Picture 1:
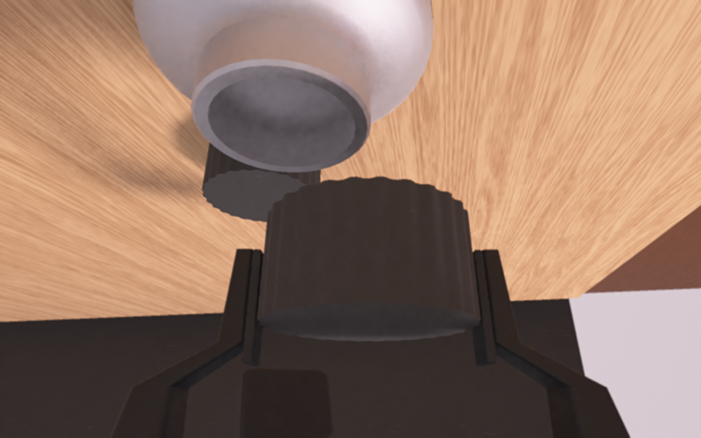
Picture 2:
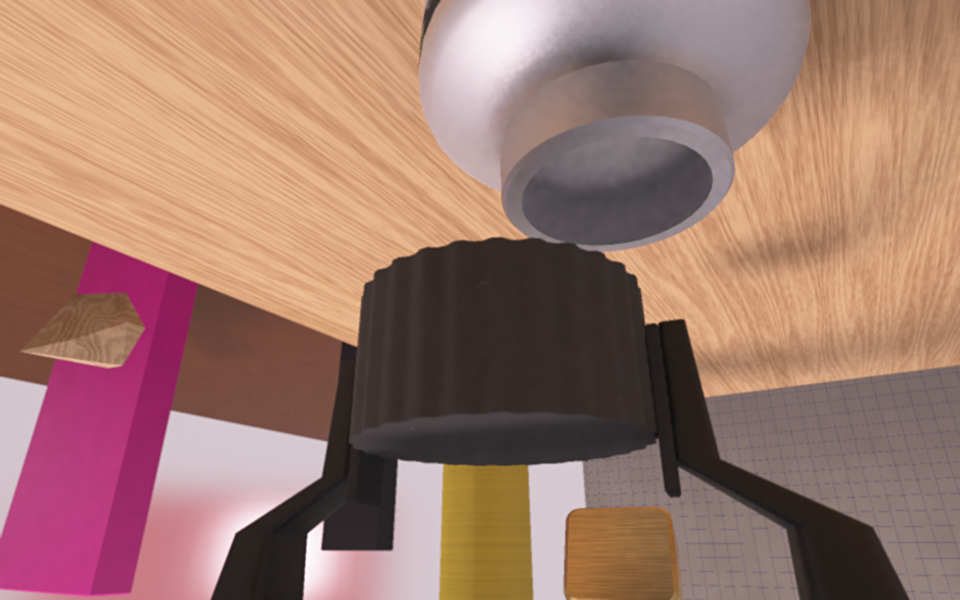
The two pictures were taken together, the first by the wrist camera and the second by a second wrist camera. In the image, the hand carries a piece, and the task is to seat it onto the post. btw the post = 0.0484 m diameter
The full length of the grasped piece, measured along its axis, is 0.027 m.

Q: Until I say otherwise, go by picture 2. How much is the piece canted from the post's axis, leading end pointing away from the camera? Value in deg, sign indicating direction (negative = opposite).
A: -0.1
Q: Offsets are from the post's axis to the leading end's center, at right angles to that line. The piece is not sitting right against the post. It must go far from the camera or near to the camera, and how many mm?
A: Far from the camera, by 4 mm.
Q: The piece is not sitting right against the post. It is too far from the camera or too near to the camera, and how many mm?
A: Too near to the camera, by 4 mm.
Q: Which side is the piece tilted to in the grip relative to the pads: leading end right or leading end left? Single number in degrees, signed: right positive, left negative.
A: -0.4
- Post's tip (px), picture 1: [283, 129]
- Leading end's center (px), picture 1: [366, 225]
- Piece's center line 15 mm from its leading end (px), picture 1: [367, 279]
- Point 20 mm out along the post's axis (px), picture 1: [278, 193]
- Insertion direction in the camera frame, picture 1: [0.00, -0.92, 0.39]
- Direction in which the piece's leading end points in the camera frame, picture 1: [0.01, -0.92, 0.39]
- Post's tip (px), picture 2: [614, 199]
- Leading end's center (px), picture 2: [500, 306]
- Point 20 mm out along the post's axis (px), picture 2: [623, 283]
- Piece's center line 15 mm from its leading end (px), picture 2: [501, 380]
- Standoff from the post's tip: 25 mm
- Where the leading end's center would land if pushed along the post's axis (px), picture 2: [498, 198]
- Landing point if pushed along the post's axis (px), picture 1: [365, 147]
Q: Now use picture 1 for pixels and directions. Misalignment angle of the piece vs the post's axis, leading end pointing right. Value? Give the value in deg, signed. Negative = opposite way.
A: +0.3
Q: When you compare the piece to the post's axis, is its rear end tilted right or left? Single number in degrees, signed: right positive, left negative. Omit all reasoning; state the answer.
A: -0.3
